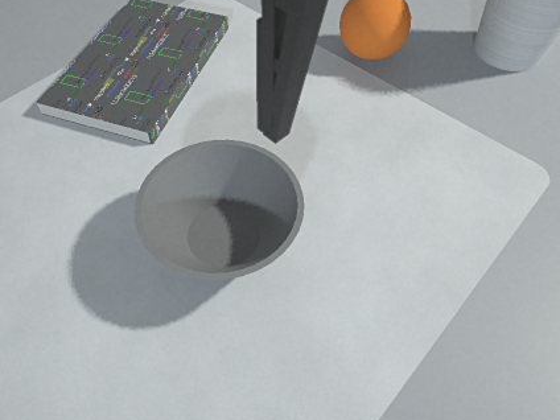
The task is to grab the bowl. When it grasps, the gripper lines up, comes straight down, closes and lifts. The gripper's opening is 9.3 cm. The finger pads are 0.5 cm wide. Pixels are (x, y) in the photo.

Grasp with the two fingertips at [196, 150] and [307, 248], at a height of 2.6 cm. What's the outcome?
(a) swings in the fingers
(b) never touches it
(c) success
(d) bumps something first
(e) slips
c
